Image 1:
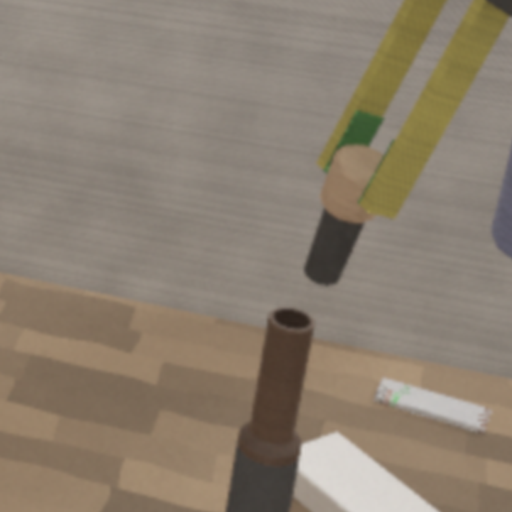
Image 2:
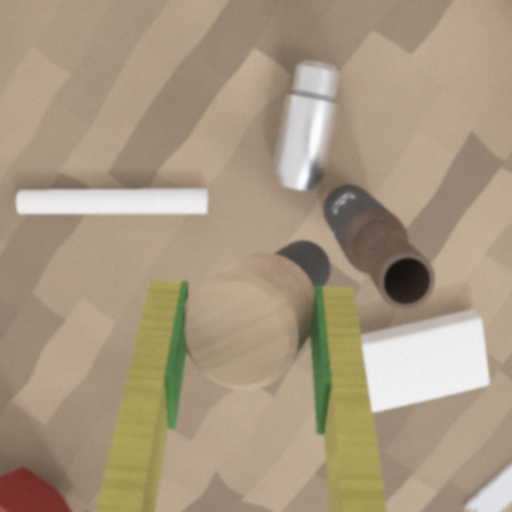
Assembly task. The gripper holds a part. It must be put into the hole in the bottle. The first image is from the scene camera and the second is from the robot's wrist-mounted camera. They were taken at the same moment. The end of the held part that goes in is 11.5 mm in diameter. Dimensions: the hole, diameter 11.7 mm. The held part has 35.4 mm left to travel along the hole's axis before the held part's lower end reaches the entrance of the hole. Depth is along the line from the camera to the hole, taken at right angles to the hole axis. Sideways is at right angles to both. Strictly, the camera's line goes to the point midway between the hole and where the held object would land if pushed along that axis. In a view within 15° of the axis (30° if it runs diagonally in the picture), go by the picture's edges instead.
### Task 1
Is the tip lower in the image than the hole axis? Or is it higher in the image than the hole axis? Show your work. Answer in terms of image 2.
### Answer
Tip at x=303, y=267, hole at x=407, y=281
Gap along the axis ≈ 35.4 mm
Pushed straight in, it lands at x=294, y=233
Its miss has a component of 47.4 px up in the image
Scale that way ≈ 4.11 px/mm
Offset = 47.4 / 4.11 = 11.5 mm
So: Higher

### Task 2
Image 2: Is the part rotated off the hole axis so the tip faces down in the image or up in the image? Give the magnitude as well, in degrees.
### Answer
1° down

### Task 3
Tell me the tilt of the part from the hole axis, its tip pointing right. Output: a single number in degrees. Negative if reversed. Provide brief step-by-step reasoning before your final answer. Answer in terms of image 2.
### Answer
Tip at x=303, y=267
30 mm back along its center line: x=262, y=308
If it were straight, that would be at x=315, y=314
The difference has a component of 53.3 px left
At about 6.83 px/mm, that's 53.3 / 6.83 = 7.8 mm
Its back end leans asin(7.8 / 30) = 15° that way, so its tip points right
So: 15
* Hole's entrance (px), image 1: x=291, y=318
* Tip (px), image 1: x=321, y=272
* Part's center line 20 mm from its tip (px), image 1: x=341, y=223
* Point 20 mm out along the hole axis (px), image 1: x=301, y=264
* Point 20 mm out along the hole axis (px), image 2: x=425, y=304
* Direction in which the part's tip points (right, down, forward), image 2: [0.30, -0.17, 0.94]
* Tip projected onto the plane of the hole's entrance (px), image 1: x=303, y=373

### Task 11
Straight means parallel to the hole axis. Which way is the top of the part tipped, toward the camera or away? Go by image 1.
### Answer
toward

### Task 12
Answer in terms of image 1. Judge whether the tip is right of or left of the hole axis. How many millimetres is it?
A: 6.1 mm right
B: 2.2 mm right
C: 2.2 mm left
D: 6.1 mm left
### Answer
A

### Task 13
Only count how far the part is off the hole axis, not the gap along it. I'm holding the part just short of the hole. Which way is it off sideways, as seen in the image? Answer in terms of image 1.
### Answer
Right.
